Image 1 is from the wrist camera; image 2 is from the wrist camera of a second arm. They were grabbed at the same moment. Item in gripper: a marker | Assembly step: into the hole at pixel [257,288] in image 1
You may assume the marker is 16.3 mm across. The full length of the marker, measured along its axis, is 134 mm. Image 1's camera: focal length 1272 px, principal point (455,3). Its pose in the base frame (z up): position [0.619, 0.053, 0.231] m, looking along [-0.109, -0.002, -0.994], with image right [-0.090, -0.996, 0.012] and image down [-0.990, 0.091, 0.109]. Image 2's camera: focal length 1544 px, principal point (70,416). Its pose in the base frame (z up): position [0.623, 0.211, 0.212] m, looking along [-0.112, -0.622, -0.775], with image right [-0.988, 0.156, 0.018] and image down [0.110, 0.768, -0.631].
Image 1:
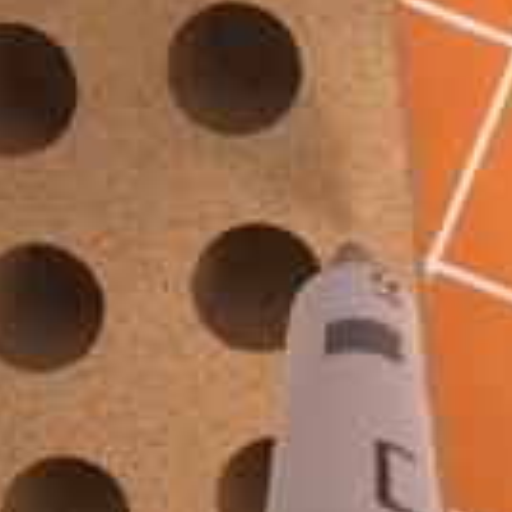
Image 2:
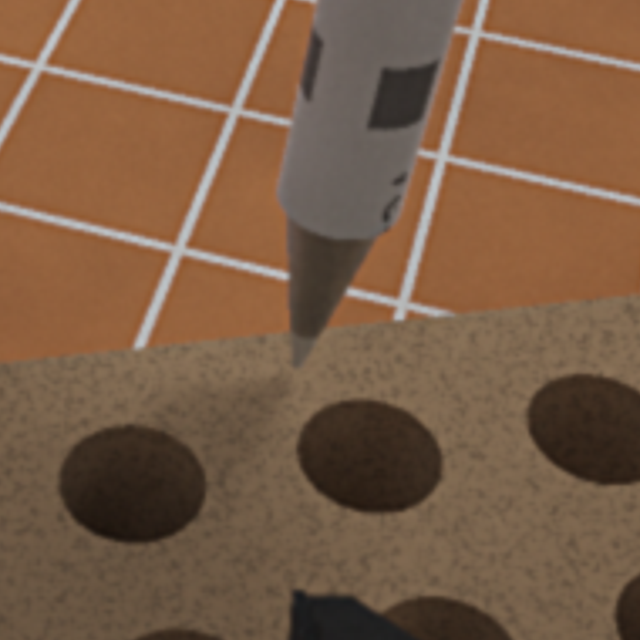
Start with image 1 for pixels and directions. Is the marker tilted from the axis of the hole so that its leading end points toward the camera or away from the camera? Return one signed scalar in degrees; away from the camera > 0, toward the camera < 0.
-2.0
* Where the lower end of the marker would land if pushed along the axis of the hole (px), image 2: (294,377)
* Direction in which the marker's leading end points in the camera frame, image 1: [-0.08, -0.17, 0.98]
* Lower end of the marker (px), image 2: (296,365)
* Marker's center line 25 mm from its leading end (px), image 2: (330,231)
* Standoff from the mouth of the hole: 2.7 mm
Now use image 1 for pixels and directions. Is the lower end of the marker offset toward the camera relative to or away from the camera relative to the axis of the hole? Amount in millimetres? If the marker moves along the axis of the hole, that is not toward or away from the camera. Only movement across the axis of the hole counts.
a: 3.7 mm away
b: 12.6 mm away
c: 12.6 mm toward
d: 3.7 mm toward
c
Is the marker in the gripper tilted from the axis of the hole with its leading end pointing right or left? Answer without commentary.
Left
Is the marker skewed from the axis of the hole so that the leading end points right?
No
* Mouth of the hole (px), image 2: (369,455)
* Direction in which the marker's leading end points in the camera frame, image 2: [-0.07, 0.69, 0.72]
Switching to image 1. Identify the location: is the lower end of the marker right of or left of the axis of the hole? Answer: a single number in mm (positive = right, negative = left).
11.3
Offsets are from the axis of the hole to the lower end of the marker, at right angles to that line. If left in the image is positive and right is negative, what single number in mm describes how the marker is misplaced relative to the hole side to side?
-11.3 mm
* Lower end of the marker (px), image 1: (352,239)
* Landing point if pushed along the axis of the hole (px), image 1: (353,234)
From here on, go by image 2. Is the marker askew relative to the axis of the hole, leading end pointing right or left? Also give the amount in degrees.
1.9° left
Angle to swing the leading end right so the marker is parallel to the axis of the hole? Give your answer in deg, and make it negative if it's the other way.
1.9
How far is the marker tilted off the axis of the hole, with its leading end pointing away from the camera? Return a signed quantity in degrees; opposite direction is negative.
-4.9
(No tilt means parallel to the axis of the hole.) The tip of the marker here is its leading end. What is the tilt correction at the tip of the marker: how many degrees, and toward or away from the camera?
4.9° away from the camera
